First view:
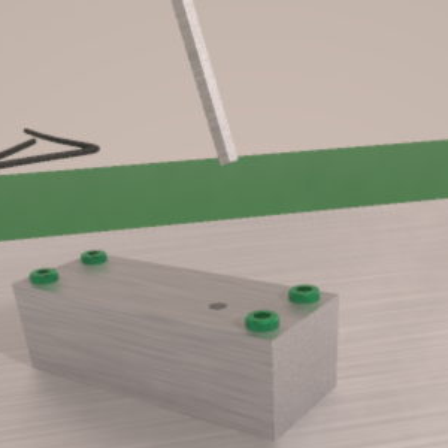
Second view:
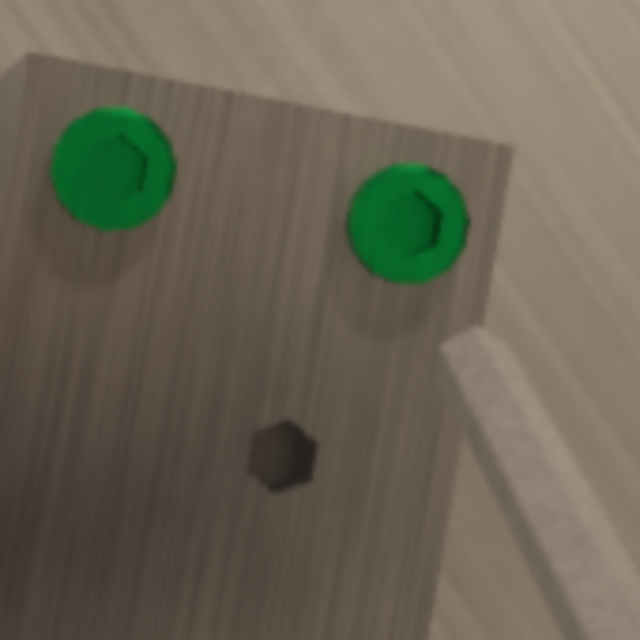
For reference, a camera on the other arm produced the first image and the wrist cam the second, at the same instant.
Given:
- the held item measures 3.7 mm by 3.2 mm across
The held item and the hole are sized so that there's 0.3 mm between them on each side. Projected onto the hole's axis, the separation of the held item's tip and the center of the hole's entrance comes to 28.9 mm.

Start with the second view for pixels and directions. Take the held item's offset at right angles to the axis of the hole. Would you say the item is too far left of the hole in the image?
No
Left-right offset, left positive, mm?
-4.2 mm
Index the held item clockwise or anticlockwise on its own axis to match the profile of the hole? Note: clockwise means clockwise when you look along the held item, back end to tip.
clockwise
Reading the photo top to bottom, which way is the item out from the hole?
Toward the top
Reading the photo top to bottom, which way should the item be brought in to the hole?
Toward the bottom
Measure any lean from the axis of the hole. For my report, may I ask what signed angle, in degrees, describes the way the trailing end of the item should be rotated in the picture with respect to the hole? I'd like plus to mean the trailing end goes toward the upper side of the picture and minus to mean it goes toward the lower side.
+17°
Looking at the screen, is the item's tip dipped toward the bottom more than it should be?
No
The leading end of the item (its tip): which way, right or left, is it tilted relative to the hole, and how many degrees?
Right, 2°
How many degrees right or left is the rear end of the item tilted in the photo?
2° left.
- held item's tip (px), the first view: (229, 163)
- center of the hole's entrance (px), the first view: (217, 306)
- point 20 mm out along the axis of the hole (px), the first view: (210, 207)
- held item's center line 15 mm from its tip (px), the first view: (202, 70)
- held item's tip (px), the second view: (471, 361)
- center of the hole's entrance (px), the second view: (282, 457)
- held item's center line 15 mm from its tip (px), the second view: (535, 482)
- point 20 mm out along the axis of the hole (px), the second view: (348, 489)
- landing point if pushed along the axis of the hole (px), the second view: (355, 337)
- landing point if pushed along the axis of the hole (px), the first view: (238, 316)
